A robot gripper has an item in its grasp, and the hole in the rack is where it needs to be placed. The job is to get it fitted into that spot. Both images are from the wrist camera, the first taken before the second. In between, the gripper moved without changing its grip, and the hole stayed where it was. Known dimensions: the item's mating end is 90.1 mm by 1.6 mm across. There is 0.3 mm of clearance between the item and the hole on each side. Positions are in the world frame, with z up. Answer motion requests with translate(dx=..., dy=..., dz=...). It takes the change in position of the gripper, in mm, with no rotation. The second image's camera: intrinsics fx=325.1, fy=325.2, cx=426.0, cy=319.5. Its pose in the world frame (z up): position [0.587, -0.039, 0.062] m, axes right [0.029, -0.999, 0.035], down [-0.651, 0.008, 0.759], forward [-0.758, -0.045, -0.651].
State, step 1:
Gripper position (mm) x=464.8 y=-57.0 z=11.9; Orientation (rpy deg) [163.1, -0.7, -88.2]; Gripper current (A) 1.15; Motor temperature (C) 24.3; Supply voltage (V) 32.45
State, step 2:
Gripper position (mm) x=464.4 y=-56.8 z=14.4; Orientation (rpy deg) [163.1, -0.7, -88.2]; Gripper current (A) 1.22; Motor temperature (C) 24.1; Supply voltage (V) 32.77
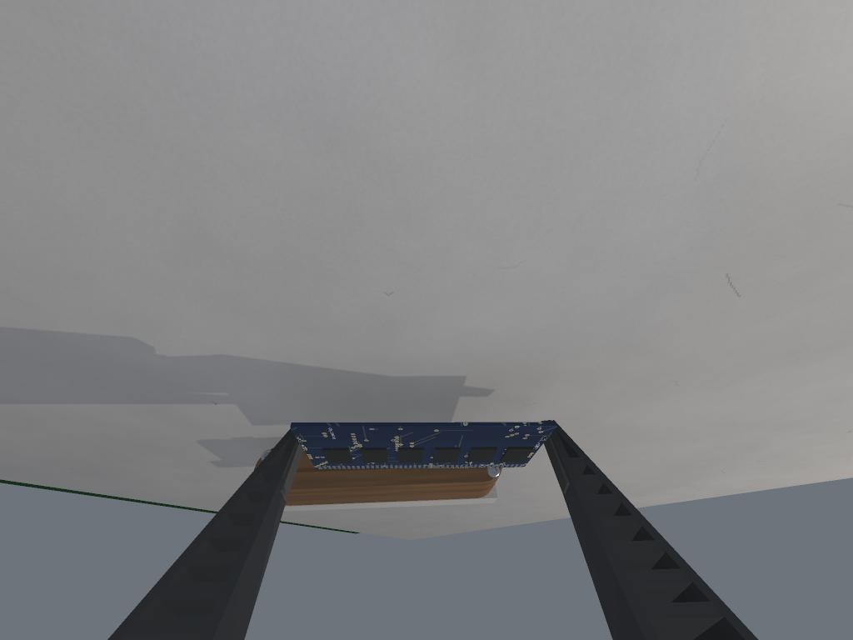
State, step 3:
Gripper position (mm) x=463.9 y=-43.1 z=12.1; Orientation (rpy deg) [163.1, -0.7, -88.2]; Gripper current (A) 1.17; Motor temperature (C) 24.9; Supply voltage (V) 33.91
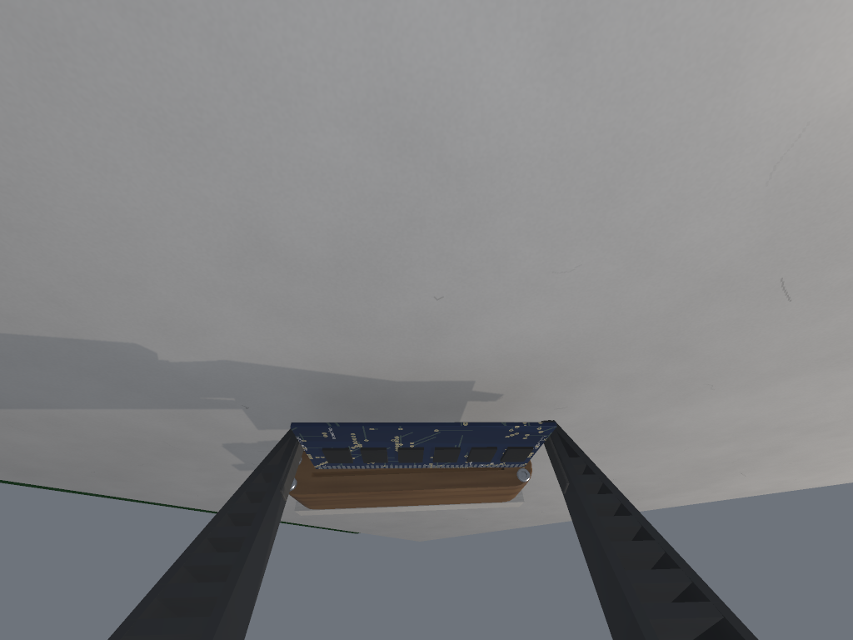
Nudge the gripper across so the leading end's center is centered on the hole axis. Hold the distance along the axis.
translate(dx=-0.2, dy=6.4, dz=-2.2)
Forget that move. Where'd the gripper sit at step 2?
x=464.4 y=-56.8 z=14.4
